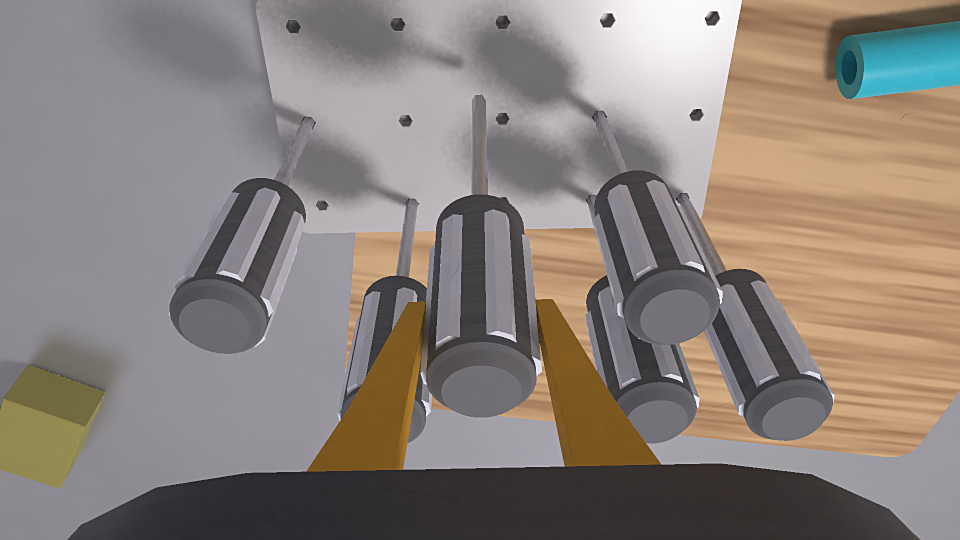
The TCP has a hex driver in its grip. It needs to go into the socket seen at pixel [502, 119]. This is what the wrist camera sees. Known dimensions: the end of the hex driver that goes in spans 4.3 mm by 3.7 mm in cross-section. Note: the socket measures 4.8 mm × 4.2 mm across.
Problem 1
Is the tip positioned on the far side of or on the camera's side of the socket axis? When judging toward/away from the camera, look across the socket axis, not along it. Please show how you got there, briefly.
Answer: Tip at (478, 99), socket at (502, 119)
Gap along the axis ≈ 20.6 mm
Pushed straight in, it lands at (478, 76)
Its miss has a component of 43.9 px towards the camera
Scale that way ≈ 2.83 px/mm
Offset = 43.9 / 2.83 = 15.5 mm
So: Camera's side
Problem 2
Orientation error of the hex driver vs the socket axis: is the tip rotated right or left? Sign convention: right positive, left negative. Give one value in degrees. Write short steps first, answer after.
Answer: Tip at (478, 99)
50 mm back along its center line: (479, 192)
If it were straight, that would be at (480, 174)
The difference has a component of 2.6 px left
At about 3.93 px/mm, that's 2.6 / 3.93 = 0.7 mm
Its tail end leans asin(0.7 / 50) = 1° that way, so its tip points right
So: 1
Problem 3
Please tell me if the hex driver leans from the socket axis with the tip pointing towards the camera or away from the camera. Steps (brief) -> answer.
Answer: If it were straight, the hex driver would be seen about 21° from end-on
It's seen about 27° from end-on
Its tail end leans 27 - 21 = 6° away from the camera, so its tip points towards the camera
So: Towards
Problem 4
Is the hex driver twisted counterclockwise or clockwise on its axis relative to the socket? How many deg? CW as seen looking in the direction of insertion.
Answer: 0 degrees
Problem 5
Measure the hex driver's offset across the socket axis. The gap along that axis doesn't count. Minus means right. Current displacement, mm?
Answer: 7.3 mm
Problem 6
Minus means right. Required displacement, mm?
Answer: -7.3 mm
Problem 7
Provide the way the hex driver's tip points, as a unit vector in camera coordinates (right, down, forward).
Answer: [-0.01, -0.65, 0.76]
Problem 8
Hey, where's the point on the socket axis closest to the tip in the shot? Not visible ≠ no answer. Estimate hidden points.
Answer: (504, 144)
